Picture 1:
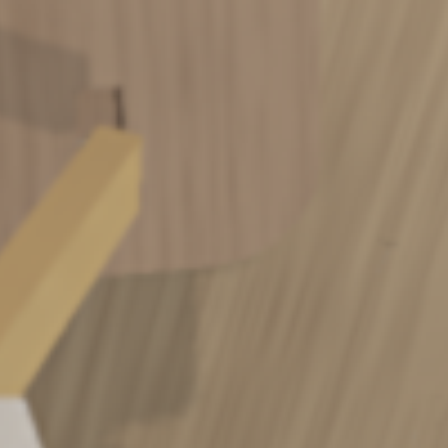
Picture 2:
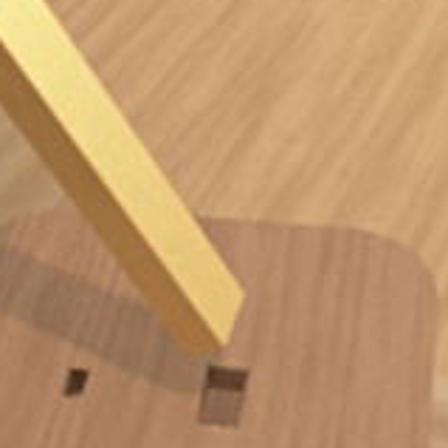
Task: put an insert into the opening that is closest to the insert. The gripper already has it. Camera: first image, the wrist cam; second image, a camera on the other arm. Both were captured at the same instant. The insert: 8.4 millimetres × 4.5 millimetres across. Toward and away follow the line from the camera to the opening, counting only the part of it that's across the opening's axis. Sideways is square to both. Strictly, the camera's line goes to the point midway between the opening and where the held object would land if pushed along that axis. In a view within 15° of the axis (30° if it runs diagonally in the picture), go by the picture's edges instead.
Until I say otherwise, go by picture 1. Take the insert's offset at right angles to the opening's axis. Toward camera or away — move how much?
0.8 mm away from the camera.

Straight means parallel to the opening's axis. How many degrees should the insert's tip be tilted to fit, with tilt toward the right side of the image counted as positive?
-26.7°

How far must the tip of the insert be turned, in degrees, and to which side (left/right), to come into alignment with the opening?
26.7 degrees, left

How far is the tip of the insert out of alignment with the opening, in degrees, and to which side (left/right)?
26.7 degrees, right

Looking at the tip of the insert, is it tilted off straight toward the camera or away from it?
Away

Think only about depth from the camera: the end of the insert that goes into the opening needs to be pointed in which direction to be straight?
Toward the camera

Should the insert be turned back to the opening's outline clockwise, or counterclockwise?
counterclockwise

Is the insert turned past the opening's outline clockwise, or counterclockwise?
clockwise

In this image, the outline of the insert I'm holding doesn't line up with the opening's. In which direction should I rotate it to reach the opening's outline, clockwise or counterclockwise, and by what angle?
Counterclockwise, 5.6°.
